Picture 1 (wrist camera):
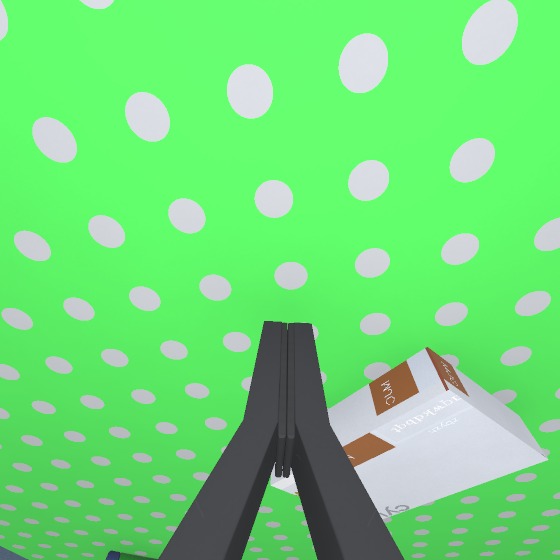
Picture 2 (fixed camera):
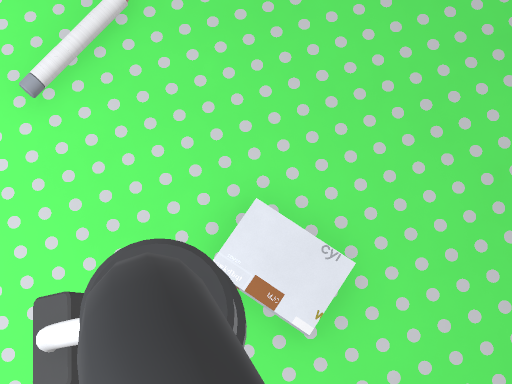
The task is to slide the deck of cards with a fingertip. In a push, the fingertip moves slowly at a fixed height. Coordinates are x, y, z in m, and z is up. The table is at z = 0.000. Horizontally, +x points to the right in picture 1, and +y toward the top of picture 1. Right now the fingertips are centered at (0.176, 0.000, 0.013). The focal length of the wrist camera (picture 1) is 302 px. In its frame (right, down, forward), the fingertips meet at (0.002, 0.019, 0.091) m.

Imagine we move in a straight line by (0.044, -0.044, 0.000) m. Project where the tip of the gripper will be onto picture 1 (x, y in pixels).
(400, 428)

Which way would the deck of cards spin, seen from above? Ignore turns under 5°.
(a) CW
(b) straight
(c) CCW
a
